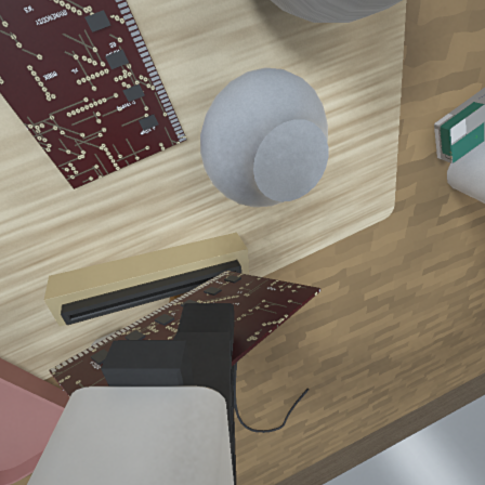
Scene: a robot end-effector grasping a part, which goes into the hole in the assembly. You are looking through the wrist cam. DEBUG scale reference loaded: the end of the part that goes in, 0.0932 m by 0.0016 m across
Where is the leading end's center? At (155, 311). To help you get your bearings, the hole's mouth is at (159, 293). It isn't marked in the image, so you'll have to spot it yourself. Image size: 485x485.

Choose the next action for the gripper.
Swing the part's tail end 25.8° to the left and 23.0° away from the viewer, pivoting on its leading end. Shift the part 3.5 mm to the right and 15.5 mm away from the viewer. Then slide it straight in.
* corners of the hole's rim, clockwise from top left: (72, 315), (234, 271), (234, 275), (74, 318)
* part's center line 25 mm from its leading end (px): (185, 324)
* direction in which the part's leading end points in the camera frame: [-0.72, -0.08, 0.69]
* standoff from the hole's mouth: 29.8 mm
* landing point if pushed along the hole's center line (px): (148, 274)
